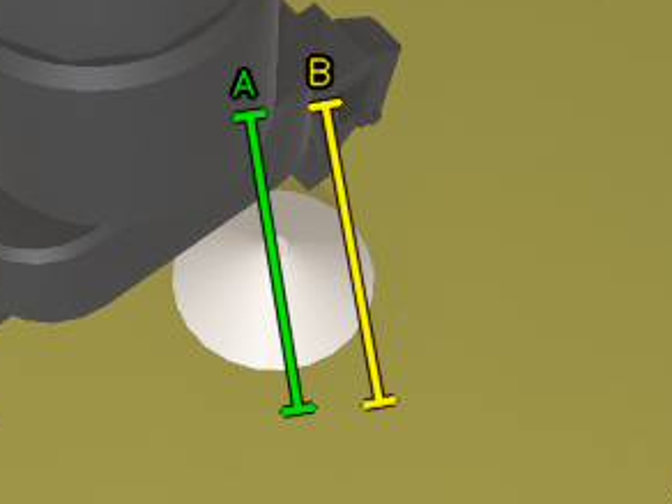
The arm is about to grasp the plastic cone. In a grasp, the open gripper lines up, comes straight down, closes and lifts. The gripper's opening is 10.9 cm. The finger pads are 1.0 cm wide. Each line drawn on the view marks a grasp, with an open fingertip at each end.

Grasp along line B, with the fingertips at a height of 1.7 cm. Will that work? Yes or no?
No
